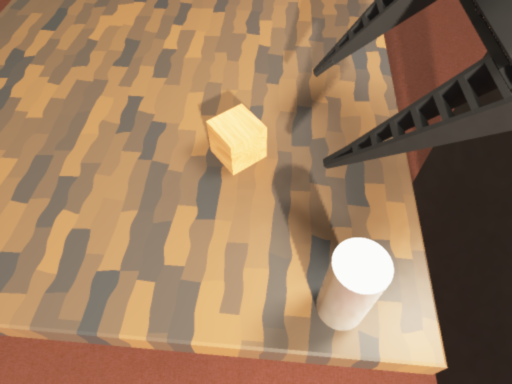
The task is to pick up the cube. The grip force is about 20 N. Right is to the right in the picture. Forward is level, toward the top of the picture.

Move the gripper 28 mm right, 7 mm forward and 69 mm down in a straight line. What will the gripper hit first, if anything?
The table
